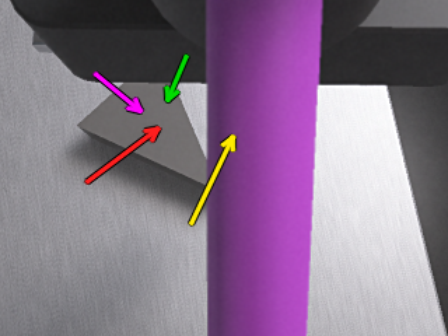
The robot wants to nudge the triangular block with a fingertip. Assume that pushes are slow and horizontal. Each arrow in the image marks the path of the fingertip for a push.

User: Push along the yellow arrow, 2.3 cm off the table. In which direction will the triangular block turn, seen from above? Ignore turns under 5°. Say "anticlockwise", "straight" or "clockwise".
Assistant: anticlockwise
